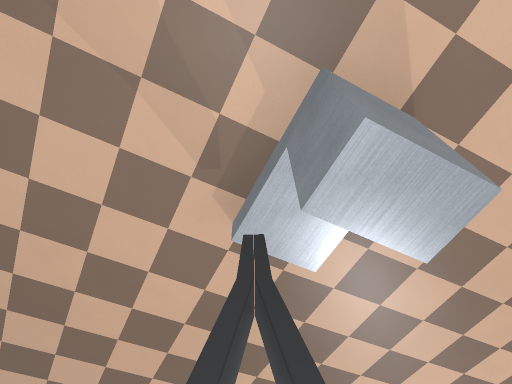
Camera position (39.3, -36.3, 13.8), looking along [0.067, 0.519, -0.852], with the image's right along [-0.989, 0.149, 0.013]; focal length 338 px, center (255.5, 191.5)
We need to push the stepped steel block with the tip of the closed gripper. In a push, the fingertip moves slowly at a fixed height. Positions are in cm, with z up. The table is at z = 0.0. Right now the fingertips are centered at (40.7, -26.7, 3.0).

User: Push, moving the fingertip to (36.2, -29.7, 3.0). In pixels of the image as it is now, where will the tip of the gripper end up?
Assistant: (362, 177)

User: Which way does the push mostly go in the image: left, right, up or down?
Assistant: right

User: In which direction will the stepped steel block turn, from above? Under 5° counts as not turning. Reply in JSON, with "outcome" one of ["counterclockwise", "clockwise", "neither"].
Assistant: {"outcome": "neither"}

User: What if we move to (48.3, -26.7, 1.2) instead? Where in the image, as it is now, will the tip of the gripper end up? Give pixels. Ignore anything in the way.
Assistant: (98, 247)

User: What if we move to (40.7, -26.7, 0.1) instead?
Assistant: (253, 214)

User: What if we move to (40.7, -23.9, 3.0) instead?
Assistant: (263, 298)
